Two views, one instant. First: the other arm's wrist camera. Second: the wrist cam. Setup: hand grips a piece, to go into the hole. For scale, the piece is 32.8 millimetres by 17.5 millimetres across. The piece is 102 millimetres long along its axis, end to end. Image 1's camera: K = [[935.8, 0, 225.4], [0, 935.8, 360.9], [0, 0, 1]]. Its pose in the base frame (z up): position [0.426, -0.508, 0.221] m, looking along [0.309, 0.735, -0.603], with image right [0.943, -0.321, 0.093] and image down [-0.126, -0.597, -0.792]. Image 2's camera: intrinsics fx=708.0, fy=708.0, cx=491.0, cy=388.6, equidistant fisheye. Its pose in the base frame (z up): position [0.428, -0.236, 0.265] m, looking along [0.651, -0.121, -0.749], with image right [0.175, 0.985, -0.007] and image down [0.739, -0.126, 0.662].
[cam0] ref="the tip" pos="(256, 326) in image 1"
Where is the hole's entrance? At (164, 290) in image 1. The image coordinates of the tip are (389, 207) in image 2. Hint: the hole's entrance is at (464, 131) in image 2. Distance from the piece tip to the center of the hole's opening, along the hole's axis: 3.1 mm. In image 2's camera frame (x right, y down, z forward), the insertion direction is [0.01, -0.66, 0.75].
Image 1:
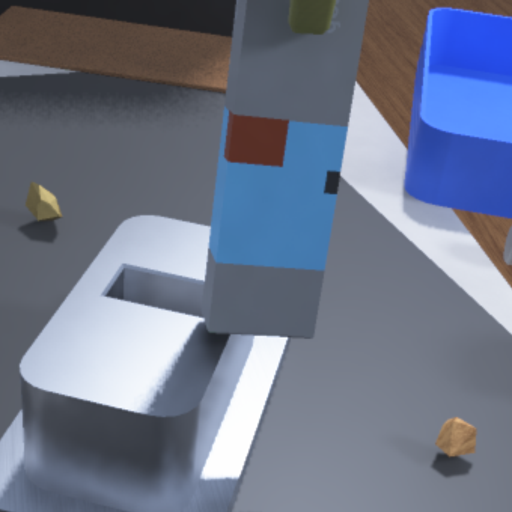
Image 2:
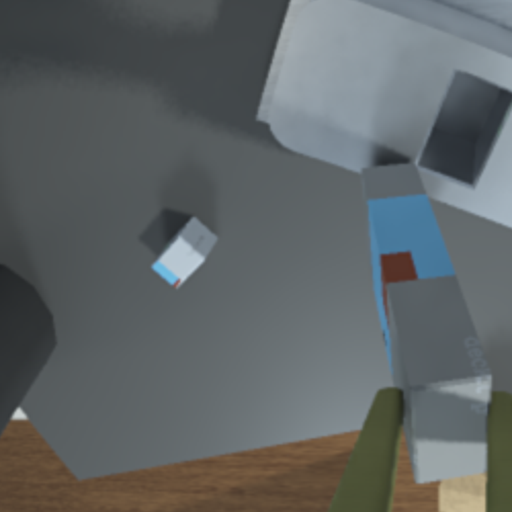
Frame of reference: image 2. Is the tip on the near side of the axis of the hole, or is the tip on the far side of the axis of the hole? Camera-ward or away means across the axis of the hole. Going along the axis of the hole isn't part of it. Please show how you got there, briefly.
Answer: Image 2: tip at (389, 207), hole at (464, 131)
Image 1: tip at (256, 326), hole at (164, 290)
Let g be the gap along the axis, d the offset away from image 2's camera, and s the offset to the right in image 2
s ≈ -18.5 mm
In image 2 it looks 28.0 mm out along the axis: 0.35 g + 0.93 d + 0.11 s = 28.0
In image 1 it looks -9.3 mm out along the axis: 0.84 g - 0.06 d + 0.54 s = -9.3
Solving: g = 3.0 mm, d = 31.1 mm
So: Far side

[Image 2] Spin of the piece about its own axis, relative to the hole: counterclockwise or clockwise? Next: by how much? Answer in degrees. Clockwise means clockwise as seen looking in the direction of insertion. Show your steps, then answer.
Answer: Across its tip, its midline runs from (365, 210) to (413, 205)
Matched to the hole, that would run from (367, 203) to (411, 212)
So it's rolled about 21° counterclockwise
So: 21° counterclockwise

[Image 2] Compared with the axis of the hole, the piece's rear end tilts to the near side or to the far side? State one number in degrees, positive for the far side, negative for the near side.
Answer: 0

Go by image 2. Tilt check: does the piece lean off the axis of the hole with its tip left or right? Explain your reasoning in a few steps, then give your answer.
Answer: Tip at (389, 207)
50 mm back along its center line: (413, 296)
If it were straight, that would be at (366, 290)
The difference has a component of 46.8 px right
At about 3.61 px/mm, that's 46.8 / 3.61 = 13.0 mm
Its rear end leans asin(13.0 / 50) = 15° that way, so its tip points left
So: Left
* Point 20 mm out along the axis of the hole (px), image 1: (168, 237)
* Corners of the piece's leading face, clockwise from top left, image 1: (203, 314), (299, 320), (310, 338), (209, 332)
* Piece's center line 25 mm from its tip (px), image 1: (266, 249)
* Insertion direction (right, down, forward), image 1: [-0.09, 0.79, 0.60]
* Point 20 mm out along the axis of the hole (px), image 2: (462, 154)
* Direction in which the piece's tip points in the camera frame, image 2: [-0.24, -0.69, 0.68]
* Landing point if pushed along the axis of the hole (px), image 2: (390, 203)
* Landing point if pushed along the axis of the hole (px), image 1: (254, 334)

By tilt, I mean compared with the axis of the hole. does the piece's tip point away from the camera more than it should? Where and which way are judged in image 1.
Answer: no

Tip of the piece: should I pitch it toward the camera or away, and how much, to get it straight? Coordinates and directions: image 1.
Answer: Away, 15°
